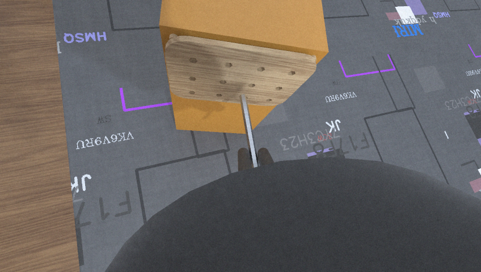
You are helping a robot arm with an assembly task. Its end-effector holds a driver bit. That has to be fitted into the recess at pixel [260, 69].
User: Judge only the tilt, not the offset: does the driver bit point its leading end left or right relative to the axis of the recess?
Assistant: Left

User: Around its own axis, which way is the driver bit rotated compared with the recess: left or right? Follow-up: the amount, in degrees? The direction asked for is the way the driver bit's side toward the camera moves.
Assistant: Can't tell exactly from this view: somewhere between 39.0° left and 14.0° right. A closer look or another angle would help.

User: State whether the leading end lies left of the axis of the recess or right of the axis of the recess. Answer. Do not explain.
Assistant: Left

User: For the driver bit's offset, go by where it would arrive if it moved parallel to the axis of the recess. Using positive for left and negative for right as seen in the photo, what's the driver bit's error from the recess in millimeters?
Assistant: +13 mm

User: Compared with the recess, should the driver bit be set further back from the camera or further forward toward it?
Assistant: Further forward
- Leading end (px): (242, 95)
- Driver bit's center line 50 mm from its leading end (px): (254, 160)
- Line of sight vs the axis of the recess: 56.5°
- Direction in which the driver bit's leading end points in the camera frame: [-0.15, -0.96, 0.25]
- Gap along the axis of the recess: 10 mm
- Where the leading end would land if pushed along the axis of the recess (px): (242, 83)
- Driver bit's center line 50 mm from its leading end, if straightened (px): (243, 160)
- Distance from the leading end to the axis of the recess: 23 mm
